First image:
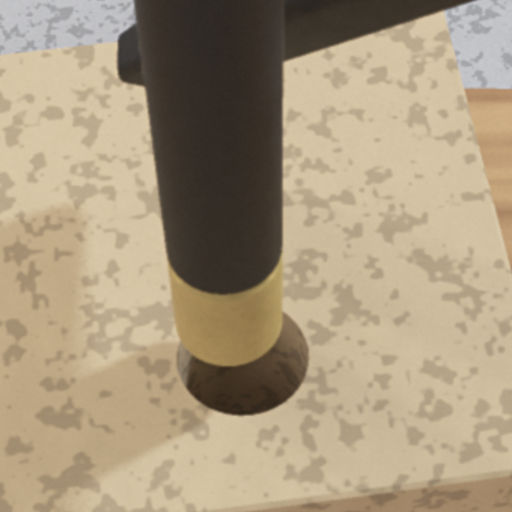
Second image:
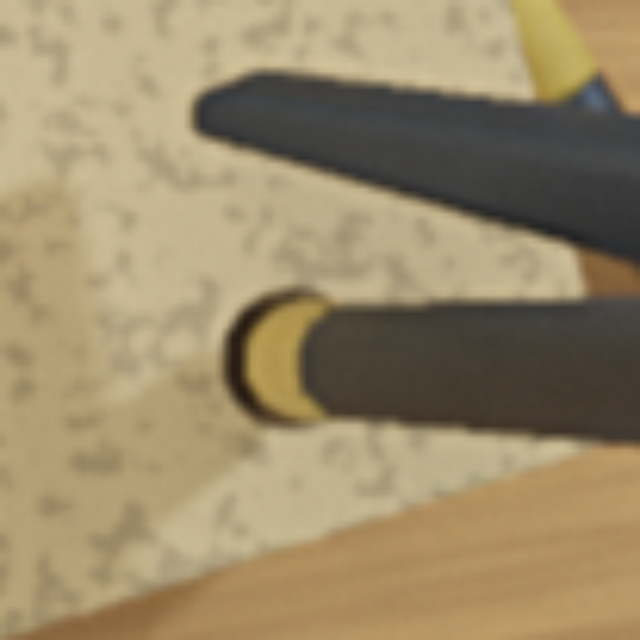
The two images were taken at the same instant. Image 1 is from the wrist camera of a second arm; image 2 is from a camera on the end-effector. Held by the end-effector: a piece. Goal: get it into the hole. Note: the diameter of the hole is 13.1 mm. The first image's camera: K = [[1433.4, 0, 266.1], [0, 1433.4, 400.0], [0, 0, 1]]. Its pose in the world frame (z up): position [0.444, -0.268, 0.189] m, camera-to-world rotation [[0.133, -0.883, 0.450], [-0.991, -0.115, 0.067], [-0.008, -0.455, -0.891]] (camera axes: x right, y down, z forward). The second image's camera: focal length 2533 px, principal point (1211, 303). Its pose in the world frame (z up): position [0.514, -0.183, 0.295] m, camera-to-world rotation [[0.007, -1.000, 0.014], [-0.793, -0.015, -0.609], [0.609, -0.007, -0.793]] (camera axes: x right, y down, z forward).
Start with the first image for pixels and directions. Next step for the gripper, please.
Shift the piece 0.0012 m to the right. Then push it straight in.
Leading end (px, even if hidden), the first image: (229, 324)
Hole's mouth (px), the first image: (242, 356)
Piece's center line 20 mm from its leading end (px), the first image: (221, 201)
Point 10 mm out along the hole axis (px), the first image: (240, 304)
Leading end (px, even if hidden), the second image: (303, 360)
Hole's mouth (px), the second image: (293, 359)
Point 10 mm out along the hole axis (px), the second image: (331, 360)
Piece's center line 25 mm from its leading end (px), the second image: (404, 363)
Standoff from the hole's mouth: 0.0062 m
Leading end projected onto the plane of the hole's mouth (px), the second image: (280, 359)
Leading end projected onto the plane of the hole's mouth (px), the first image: (231, 355)
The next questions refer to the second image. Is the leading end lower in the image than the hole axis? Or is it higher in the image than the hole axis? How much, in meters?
0.0001 m lower
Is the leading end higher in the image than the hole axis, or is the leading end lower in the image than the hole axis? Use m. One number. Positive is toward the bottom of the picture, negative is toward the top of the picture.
0.0001
